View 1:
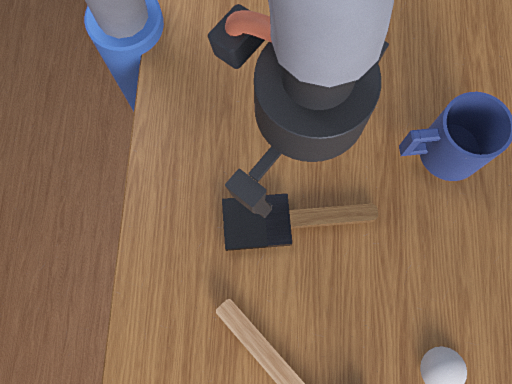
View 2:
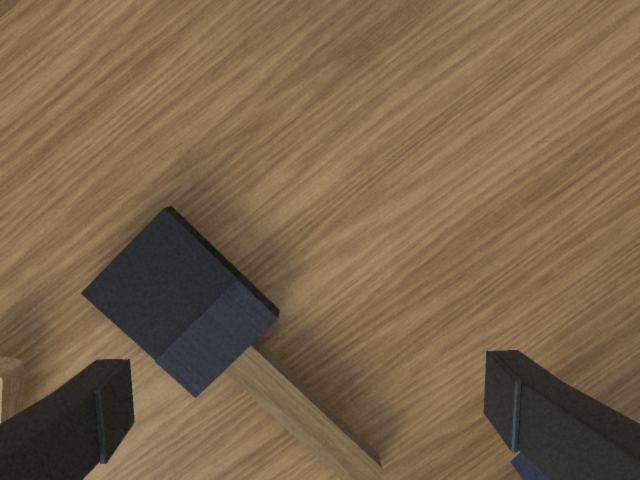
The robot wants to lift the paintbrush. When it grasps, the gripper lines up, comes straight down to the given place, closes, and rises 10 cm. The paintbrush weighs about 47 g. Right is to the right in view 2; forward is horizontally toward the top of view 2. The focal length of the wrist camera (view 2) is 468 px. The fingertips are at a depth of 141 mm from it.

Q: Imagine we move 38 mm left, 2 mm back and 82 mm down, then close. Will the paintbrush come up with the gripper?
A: No

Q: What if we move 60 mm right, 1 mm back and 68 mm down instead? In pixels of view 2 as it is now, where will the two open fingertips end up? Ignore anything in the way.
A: (324, 320) and (558, 315)
